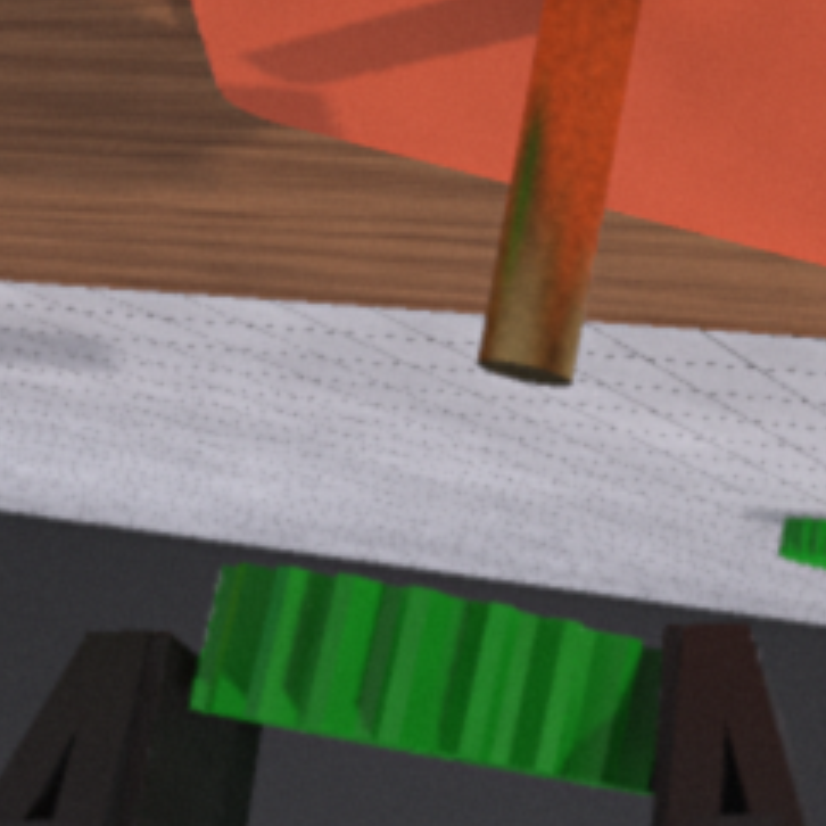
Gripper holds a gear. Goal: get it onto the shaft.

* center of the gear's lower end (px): [472, 623]
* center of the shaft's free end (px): [524, 373]
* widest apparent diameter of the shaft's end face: 98 px
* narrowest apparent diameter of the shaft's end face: 18 px
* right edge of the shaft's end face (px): [572, 384]
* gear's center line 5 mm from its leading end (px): [455, 704]
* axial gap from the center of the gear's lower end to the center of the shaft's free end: 16 mm
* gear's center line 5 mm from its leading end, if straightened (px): [457, 704]
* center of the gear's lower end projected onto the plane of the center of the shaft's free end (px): [519, 371]
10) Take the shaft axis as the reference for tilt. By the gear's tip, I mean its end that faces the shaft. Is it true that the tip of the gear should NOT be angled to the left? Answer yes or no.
no
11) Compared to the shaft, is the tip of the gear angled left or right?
Right.
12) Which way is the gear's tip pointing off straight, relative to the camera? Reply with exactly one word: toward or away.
away
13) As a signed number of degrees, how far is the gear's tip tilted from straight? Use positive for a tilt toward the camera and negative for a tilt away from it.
-3°
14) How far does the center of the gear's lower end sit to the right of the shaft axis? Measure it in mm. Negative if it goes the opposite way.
0
